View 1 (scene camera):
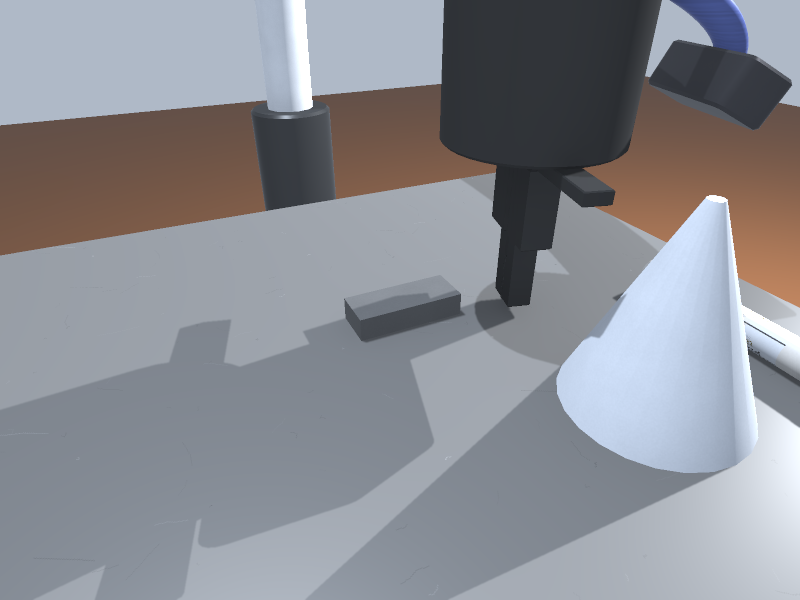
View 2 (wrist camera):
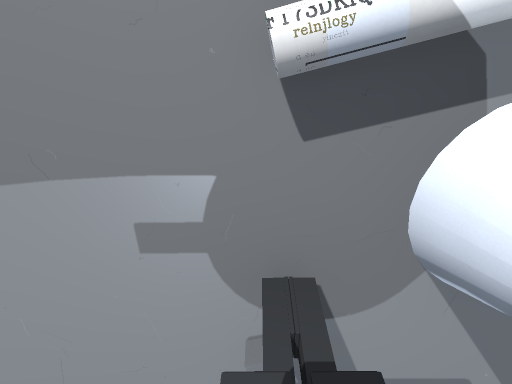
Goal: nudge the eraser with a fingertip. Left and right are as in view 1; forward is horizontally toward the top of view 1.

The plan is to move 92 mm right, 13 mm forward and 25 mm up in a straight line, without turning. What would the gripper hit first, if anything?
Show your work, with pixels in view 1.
Path of the gripper's tip: (511, 297) to (685, 244)
Height above the table: 5 mm to 29 mm
Nothing is in the way.
Answer: Nothing
